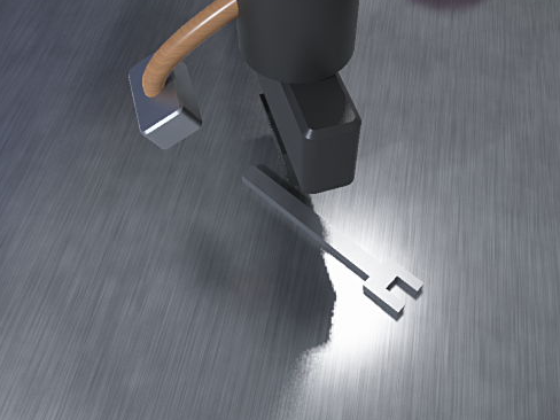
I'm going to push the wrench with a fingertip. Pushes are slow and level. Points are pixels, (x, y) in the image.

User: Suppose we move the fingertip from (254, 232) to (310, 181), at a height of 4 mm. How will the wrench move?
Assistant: It slides, and turns clockwise by about 25° (seen from above).
